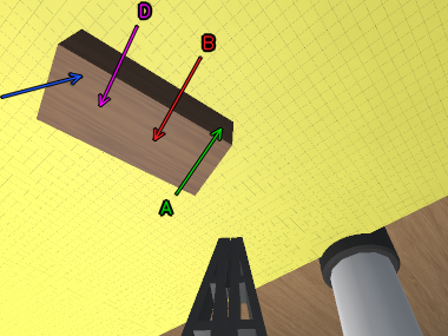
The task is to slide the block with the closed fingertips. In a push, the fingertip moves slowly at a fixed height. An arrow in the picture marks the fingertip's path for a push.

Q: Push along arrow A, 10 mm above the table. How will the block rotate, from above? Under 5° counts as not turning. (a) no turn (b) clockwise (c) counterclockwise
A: c

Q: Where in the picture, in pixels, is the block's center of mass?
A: (144, 120)

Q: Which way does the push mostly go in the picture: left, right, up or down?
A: up
